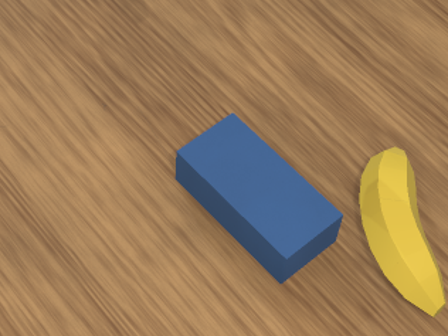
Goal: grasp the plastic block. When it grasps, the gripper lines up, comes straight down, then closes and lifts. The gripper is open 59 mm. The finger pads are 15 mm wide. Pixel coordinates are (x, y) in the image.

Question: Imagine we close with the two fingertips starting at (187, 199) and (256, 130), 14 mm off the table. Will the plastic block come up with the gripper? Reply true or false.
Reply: true
